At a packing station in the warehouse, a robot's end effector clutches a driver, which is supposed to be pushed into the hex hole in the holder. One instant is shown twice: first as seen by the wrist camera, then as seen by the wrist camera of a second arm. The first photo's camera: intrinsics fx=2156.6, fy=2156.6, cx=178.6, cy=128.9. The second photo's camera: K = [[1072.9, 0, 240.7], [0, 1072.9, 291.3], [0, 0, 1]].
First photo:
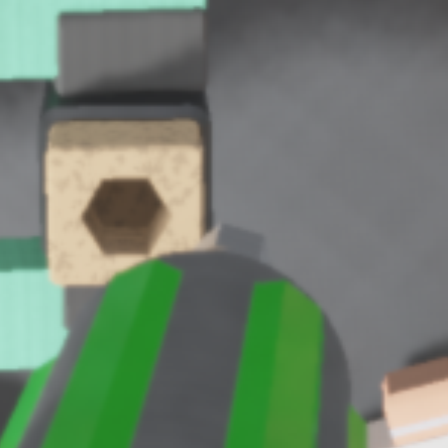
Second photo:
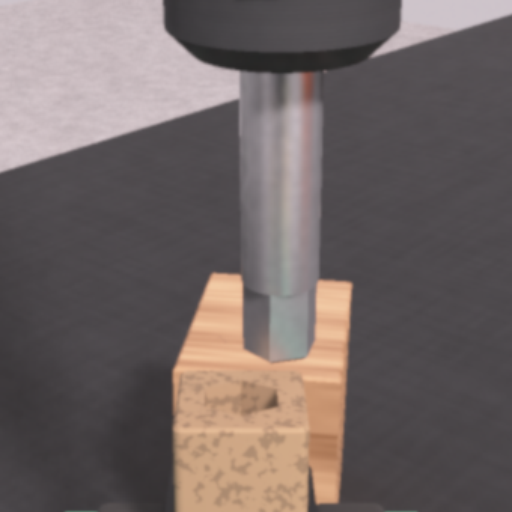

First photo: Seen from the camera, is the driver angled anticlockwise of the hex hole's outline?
No
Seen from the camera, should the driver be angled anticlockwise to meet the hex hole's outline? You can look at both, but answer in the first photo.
Yes
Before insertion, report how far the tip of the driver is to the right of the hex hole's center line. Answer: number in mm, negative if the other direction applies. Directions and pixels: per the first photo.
11.0
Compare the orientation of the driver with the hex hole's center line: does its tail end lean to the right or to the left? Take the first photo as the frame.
left
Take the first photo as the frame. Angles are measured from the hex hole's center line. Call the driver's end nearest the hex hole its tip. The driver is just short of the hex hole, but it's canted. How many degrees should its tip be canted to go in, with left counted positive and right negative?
+6°
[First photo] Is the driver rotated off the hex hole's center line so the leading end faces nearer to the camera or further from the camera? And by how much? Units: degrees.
further, 1 deg
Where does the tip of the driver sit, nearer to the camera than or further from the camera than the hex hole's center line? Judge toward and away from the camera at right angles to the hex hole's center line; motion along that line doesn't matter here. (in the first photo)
further
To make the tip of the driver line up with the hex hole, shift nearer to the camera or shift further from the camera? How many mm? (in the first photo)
nearer, 5.9 mm
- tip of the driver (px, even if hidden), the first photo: (231, 263)
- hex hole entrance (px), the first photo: (126, 216)
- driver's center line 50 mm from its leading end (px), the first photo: (195, 423)
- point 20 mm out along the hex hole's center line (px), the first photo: (126, 269)
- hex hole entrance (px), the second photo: (241, 397)
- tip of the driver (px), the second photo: (279, 348)
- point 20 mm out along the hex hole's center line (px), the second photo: (241, 239)
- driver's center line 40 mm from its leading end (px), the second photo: (281, 40)
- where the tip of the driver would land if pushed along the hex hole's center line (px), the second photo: (279, 360)
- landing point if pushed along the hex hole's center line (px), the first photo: (230, 258)
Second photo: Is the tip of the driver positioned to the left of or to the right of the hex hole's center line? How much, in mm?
right, 4.8 mm
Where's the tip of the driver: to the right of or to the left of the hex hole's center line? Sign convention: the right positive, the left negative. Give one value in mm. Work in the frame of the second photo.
4.8
